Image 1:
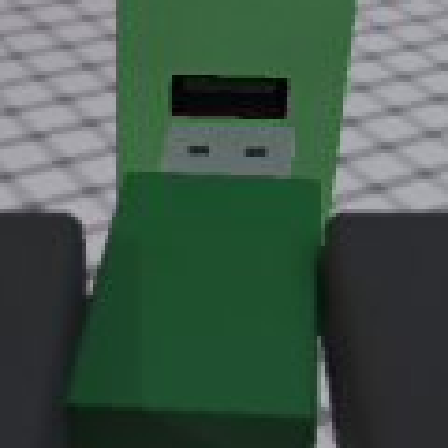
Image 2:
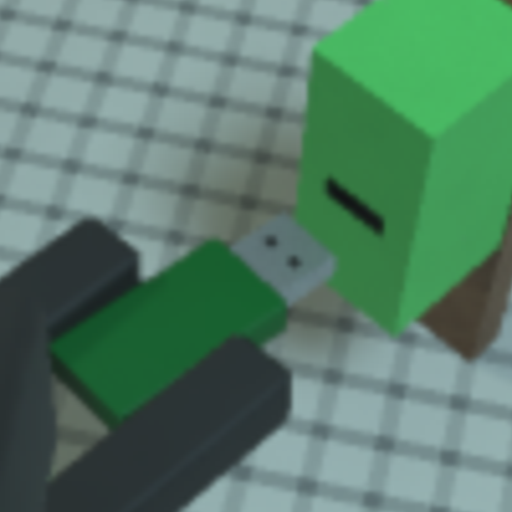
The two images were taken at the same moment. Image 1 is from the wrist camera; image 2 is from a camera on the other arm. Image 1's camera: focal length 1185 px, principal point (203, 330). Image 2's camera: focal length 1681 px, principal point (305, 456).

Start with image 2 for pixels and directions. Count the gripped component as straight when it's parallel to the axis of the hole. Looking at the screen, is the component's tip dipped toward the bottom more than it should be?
Yes

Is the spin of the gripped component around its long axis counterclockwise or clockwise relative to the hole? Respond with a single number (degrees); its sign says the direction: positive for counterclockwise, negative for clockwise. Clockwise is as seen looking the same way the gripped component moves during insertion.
2.3

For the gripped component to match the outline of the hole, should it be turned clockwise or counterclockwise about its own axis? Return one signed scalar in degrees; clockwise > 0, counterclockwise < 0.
2.3

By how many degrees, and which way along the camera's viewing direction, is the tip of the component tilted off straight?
2.0° toward the camera

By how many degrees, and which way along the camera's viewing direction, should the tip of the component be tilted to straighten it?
2.0° away from the camera

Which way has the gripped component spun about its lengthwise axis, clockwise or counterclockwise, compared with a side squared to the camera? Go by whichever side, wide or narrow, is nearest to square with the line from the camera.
Counterclockwise
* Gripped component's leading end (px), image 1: (231, 144)
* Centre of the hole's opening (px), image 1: (229, 97)
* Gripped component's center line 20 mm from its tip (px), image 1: (215, 256)
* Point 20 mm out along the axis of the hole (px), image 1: (232, 195)
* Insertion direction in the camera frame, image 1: [0.00, -0.60, 0.80]
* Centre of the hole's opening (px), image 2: (354, 206)
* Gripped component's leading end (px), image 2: (309, 242)
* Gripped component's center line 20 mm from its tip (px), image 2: (211, 309)
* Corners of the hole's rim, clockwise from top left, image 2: (327, 174), (385, 219), (381, 238), (324, 193)
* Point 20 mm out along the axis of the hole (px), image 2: (266, 277)
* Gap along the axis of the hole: 10.4 mm
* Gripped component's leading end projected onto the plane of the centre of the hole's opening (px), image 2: (354, 205)
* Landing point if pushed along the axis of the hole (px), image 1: (229, 96)
